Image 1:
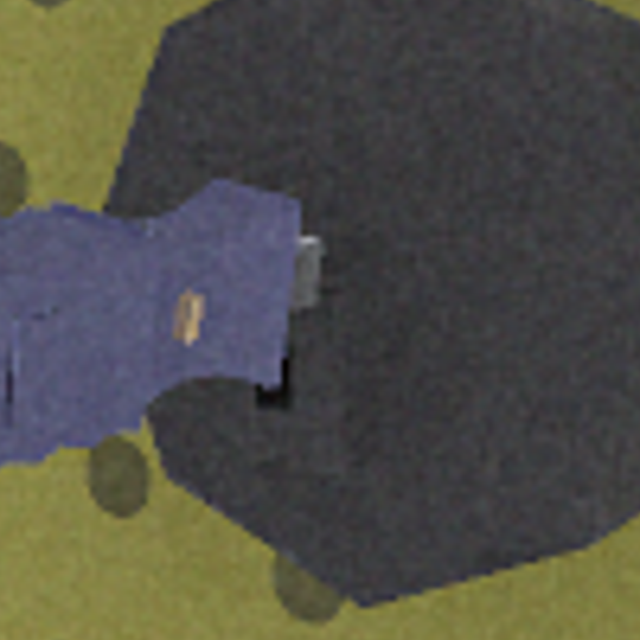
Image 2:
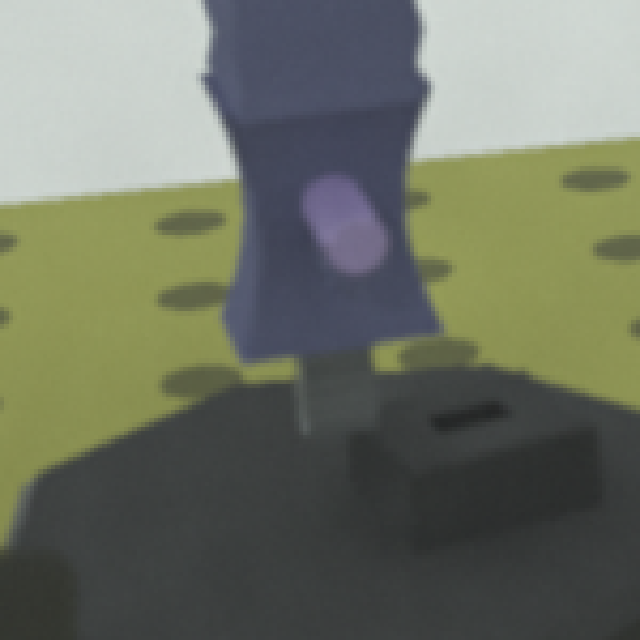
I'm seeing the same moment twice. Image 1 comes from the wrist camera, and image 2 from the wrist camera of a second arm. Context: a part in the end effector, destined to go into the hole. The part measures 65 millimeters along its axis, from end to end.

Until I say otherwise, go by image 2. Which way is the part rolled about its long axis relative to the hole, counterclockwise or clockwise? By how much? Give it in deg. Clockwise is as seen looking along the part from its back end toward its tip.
9° clockwise
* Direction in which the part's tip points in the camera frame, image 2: [0.02, 0.90, 0.43]
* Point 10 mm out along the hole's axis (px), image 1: (208, 396)
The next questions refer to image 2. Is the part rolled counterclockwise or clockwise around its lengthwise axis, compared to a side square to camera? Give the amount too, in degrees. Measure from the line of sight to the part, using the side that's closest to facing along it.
Unclear from this view: probably between 13° clockwise and 15° counterclockwise. A closer look or another angle would help.
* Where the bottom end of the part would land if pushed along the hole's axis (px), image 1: (307, 268)
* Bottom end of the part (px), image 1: (305, 268)
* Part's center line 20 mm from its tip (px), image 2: (321, 180)
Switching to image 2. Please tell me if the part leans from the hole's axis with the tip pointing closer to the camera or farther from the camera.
Farther
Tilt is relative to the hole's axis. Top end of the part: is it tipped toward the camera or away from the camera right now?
toward
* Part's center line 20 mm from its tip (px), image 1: (152, 301)
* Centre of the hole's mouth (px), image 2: (469, 416)
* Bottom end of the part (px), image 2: (338, 425)
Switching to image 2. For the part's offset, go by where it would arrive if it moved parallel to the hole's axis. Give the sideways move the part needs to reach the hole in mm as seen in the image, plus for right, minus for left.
+9.8 mm
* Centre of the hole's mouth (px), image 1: (273, 374)
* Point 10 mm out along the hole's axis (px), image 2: (459, 293)
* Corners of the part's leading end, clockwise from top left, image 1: (295, 232), (324, 240), (315, 304), (288, 296)
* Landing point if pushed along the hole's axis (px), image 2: (339, 429)
